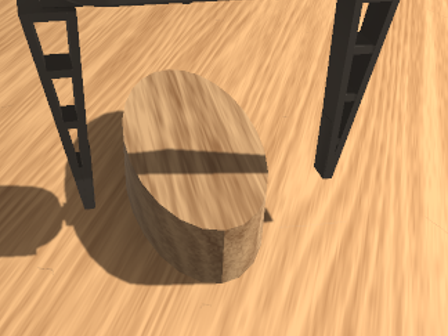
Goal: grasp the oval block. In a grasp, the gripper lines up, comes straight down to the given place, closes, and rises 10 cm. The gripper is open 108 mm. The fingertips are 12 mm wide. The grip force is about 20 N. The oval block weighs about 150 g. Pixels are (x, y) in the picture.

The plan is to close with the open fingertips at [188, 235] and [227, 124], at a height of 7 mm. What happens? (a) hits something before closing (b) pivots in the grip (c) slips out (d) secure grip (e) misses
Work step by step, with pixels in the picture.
Way in: a finger hits the oval block at [201, 197].
Answer: a
